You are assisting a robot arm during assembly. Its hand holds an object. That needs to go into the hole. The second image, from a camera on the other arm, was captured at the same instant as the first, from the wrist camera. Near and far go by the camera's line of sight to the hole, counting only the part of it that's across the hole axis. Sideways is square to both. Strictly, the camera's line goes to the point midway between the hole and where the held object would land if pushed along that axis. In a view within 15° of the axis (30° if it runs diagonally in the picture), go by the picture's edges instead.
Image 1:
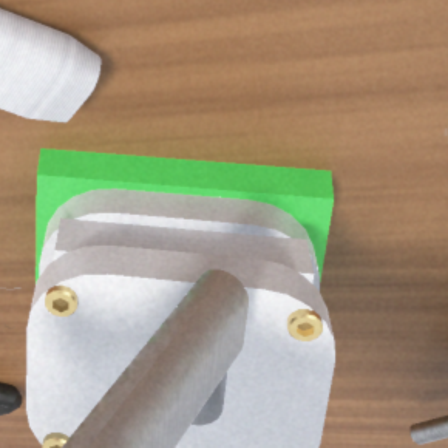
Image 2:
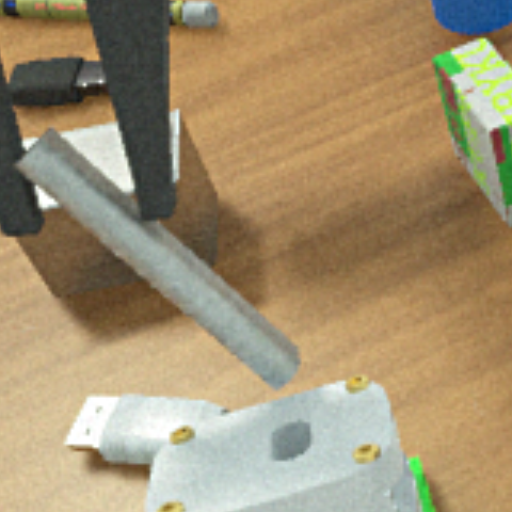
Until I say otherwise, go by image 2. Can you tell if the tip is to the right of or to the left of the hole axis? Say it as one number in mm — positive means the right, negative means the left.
4.4
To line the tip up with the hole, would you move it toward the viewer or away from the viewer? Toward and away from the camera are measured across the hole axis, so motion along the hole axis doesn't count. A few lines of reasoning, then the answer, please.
Image 2: tip at (286, 368), hole at (290, 440)
Image 1: tip at (221, 313), hole at (198, 388)
Let g be the gap along the axis, d the offset away from image 2's camera, and s the offset to the right in image 2
s ≈ 4.4 mm
In image 2 it looks 14.5 mm out along the axis: 0.9 g + 0.43 d = 14.5
In image 1 it looks -10.4 mm out along the axis: 0.7 g - 0.71 d - 0.03 s = -10.4
Solving: g = 6.3 mm, d = 20.6 mm
Answer: Toward
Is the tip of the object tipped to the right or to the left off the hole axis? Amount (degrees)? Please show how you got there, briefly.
Tip at (286, 368)
50 mm back along its center line: (91, 197)
If it were straight, that would be at (199, 138)
The difference has a component of 123.3 px to the left
At about 5.5 px/mm, that's 123.3 / 5.5 = 22.4 mm
Its back end leans asin(22.4 / 50) = 27° that way, so its tip points to the right
Answer: 27° right
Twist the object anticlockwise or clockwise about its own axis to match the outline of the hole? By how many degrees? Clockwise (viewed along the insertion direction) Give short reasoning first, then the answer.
Across its tip, its midline runs from (273, 380) to (299, 356)
Matched to the hole, that would run from (273, 380) to (299, 356)
So it's rolled about 0°
Answer: 0°
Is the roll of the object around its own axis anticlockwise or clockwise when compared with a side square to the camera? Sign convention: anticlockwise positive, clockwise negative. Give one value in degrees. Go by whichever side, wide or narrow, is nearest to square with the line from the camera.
-17
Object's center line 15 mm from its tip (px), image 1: (174, 375)
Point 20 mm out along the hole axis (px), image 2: (255, 351)
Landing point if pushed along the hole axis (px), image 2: (296, 394)
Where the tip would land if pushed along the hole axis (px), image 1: (219, 285)
